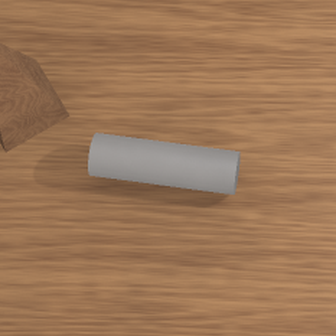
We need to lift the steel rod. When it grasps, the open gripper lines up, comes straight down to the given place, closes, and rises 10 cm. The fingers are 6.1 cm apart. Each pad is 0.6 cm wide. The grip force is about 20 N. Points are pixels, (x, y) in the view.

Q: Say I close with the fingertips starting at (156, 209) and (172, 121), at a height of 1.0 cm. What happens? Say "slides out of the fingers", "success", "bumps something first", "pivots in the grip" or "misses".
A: success
